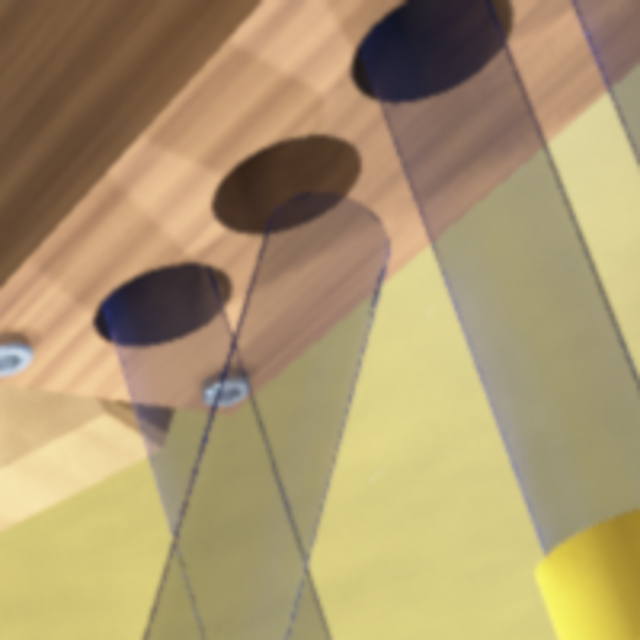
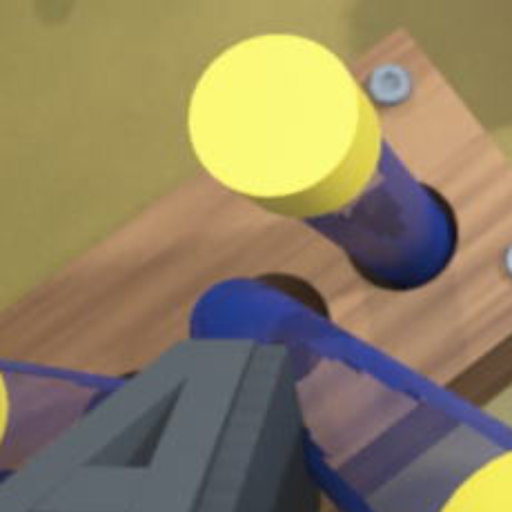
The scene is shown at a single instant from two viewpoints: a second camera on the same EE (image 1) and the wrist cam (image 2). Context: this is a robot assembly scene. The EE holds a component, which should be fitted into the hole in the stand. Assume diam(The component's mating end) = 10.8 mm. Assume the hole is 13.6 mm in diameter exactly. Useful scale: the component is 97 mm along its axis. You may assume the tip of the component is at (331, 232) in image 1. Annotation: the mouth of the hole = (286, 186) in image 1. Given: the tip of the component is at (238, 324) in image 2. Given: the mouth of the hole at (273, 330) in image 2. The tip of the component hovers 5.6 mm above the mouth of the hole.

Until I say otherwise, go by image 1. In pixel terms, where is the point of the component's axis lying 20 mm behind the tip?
(277, 421)
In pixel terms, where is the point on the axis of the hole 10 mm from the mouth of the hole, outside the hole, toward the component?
(320, 284)
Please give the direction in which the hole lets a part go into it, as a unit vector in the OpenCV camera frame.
[-0.27, -0.92, 0.29]
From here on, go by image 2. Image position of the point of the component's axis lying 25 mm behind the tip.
(285, 362)
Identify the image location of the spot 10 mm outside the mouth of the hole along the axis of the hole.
(247, 321)
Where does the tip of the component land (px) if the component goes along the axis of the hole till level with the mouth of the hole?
(253, 329)
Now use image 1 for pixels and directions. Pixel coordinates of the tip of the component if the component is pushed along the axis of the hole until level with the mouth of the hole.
(312, 177)
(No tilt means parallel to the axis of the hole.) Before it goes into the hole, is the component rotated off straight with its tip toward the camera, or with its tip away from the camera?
It's rotated with its tip away from the camera.
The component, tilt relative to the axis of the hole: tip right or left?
right
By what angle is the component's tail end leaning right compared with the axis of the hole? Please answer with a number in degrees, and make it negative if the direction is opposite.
-27
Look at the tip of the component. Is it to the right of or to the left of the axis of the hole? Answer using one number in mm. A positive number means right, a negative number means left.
2.3
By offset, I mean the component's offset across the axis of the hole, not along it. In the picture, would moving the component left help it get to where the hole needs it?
Yes
